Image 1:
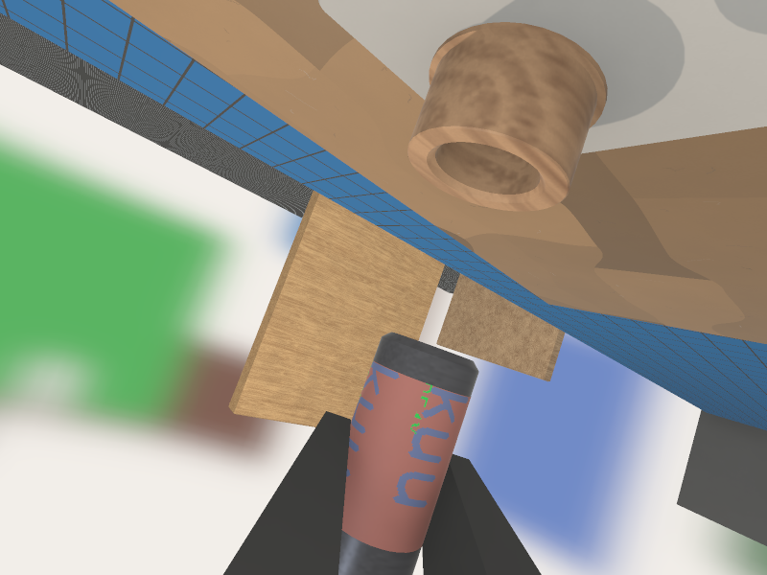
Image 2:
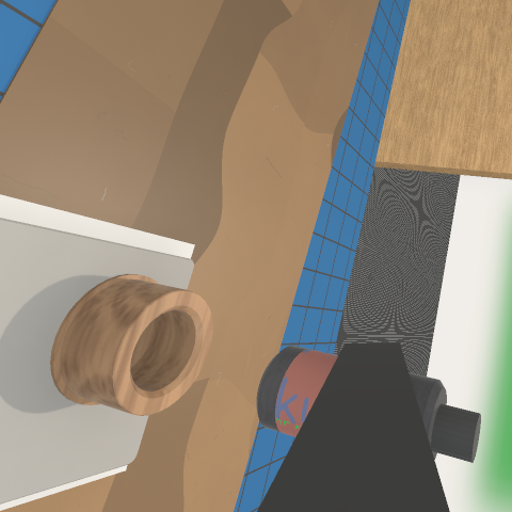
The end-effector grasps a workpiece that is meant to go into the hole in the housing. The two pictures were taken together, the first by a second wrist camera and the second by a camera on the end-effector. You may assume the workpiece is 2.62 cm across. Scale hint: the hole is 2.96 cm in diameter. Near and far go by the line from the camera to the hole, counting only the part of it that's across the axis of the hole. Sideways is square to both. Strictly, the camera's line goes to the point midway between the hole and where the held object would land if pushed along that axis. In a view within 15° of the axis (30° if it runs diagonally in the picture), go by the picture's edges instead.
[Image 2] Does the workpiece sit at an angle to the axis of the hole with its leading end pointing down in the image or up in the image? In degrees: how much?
0 degrees
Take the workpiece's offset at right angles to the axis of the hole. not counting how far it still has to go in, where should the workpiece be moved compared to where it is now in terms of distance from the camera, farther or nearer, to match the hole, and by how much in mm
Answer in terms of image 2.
farther, 3 mm
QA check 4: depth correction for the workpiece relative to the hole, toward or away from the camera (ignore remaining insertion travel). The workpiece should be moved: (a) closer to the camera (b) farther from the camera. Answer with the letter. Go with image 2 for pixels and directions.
b
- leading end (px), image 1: [431, 346]
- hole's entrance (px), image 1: [483, 175]
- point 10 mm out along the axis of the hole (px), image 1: [472, 208]
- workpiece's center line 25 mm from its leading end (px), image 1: [399, 440]
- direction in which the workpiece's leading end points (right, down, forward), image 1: [0.34, -0.93, 0.11]
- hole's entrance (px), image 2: [169, 350]
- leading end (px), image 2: [277, 384]
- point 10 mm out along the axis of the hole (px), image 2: [191, 356]
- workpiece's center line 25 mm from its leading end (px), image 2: [344, 402]
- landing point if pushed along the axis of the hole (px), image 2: [162, 353]
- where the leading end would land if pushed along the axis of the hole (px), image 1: [491, 173]
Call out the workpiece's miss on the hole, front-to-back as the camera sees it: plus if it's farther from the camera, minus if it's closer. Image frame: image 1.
-3 mm
